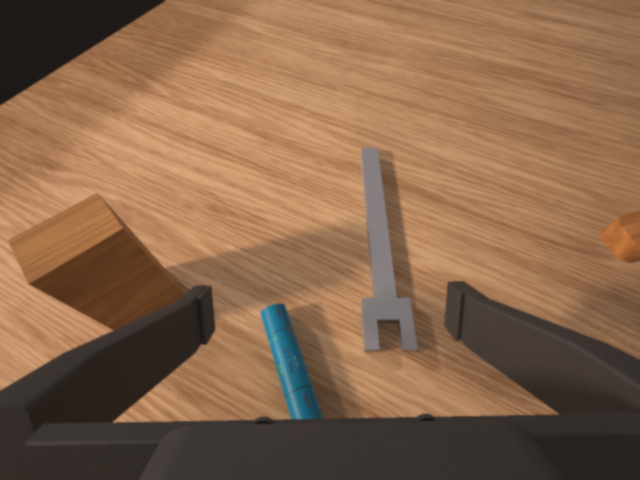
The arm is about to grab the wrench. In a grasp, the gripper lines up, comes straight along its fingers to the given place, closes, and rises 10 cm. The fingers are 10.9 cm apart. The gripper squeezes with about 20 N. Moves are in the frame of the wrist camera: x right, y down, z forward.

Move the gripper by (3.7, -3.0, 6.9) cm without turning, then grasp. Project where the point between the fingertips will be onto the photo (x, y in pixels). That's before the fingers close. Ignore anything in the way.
(381, 241)

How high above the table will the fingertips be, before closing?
1.4 cm

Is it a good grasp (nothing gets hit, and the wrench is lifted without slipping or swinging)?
Yes.

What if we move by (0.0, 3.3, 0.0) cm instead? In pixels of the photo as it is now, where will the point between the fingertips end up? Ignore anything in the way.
(329, 376)

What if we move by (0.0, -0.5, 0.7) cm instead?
(329, 292)

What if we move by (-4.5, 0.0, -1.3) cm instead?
(225, 311)
